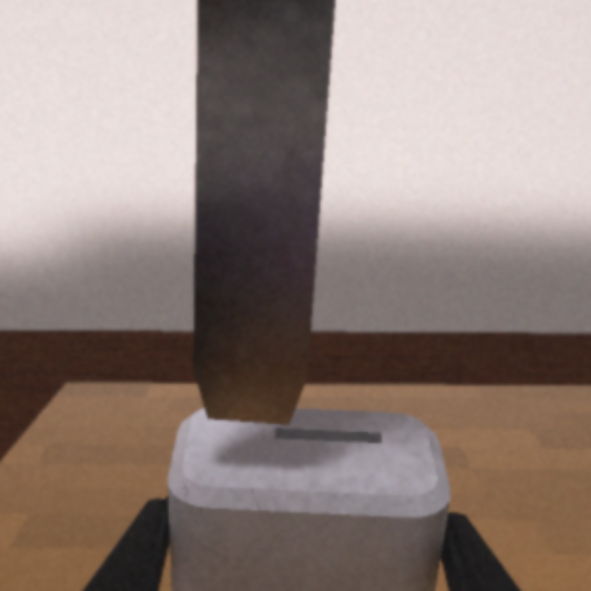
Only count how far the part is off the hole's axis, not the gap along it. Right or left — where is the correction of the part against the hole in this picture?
Right

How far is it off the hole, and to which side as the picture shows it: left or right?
11.9 mm to the left

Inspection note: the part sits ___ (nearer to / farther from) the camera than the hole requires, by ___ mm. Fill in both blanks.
Nearer to, 10.3 mm

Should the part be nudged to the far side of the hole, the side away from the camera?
Yes

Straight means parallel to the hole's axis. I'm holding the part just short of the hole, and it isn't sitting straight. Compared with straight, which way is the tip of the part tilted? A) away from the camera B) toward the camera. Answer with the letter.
B

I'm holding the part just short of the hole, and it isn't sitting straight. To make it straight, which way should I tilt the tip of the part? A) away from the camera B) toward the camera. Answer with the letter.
A
